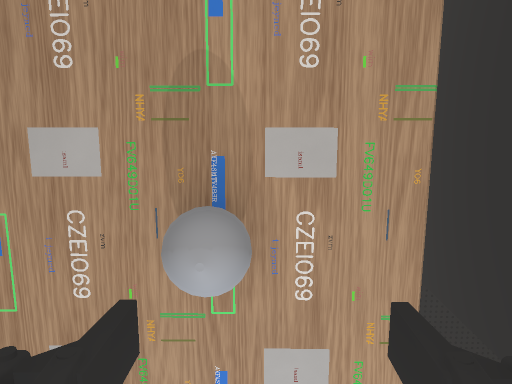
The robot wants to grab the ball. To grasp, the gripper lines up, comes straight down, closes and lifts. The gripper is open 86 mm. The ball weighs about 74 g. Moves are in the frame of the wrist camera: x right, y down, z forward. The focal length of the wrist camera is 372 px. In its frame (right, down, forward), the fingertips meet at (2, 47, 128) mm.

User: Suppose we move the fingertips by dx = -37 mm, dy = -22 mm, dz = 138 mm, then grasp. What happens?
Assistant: It's held firmly, and lifts cleanly.

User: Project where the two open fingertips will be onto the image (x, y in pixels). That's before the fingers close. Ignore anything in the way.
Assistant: (147, 226) and (268, 227)

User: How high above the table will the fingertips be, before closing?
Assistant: 22 mm

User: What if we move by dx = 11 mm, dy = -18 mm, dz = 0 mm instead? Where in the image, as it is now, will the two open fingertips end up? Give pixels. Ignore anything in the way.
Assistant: (170, 274) and (421, 276)

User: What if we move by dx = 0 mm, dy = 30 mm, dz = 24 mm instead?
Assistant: (157, 379) and (367, 382)

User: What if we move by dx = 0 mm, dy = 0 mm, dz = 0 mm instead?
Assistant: (138, 327) and (389, 329)

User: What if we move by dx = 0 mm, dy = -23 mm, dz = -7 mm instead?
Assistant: (131, 265) and (397, 267)
